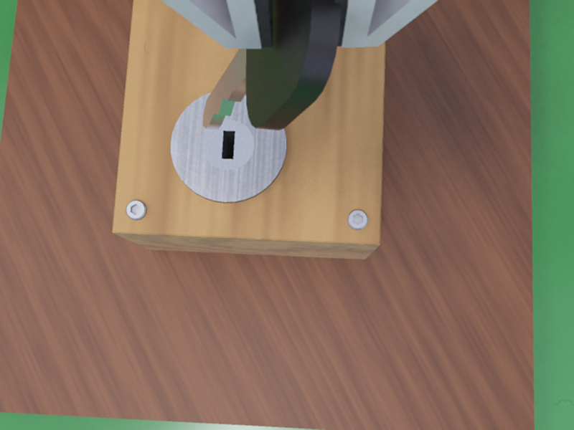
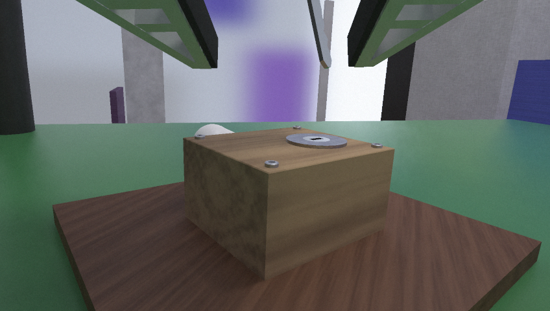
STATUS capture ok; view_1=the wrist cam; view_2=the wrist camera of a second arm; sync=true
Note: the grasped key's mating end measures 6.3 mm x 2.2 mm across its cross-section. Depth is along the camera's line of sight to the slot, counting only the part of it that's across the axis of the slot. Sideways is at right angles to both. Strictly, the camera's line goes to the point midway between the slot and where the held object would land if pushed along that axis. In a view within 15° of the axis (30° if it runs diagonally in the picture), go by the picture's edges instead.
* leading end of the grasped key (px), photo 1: (208,121)
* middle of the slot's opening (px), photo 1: (228,144)
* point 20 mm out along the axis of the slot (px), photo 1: (217,119)
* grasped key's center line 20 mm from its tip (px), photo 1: (235,84)
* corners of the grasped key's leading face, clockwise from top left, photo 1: (202,115), (214,117), (214,126), (202,125)
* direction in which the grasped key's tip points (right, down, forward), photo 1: [-0.32, 0.16, 0.93]
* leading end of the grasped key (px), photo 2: (327,67)
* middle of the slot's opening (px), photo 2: (316,139)
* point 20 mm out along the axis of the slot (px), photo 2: (319,94)
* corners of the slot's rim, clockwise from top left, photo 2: (308,139), (319,137), (323,138), (313,140)
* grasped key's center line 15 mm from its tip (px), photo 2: (320,34)
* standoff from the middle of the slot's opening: 31 mm
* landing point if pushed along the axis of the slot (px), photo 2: (322,138)
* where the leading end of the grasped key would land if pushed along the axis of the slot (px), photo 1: (227,161)
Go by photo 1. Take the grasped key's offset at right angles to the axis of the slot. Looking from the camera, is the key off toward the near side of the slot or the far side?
Near side
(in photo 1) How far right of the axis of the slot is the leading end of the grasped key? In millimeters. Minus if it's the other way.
-2
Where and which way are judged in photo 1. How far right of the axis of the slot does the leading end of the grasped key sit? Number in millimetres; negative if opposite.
-2
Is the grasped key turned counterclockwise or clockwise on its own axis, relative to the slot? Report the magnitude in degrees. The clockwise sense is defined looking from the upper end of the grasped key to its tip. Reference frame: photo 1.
2.8 deg counterclockwise
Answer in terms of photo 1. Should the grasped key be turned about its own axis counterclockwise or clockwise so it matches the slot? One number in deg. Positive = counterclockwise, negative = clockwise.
-2.8
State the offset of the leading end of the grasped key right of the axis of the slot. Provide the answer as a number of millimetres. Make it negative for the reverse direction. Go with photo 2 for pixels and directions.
3
